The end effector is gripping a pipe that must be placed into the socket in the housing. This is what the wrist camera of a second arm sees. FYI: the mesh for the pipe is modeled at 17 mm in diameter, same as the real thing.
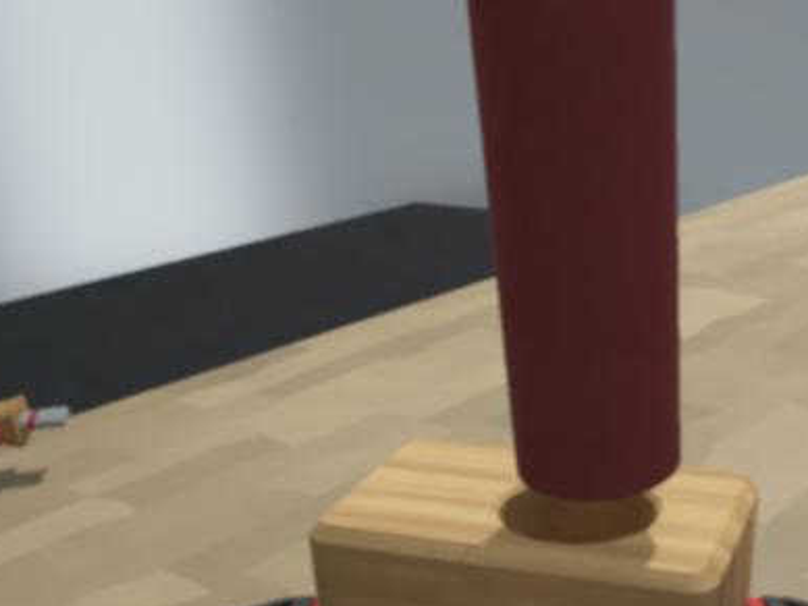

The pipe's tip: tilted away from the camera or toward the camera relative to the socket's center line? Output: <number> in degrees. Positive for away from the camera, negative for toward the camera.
5.2

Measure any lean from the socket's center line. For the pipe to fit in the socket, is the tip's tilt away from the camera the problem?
Yes

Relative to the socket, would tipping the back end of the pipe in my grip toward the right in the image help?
Yes

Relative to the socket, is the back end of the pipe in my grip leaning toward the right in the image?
No

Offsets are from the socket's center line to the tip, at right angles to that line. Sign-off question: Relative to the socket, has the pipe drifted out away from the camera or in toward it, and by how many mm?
In toward the camera, 3.2 mm

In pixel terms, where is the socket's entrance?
[577, 506]

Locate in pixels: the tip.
[598, 460]

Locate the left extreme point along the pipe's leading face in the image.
[516, 465]

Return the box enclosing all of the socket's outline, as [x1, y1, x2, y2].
[498, 475, 657, 541]

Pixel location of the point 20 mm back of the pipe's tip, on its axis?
[586, 268]

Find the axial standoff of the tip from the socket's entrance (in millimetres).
6.6 mm

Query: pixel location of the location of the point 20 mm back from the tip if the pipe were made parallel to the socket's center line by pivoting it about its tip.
[599, 262]

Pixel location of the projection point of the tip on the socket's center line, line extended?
[577, 449]

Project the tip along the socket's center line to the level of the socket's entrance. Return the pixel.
[597, 519]
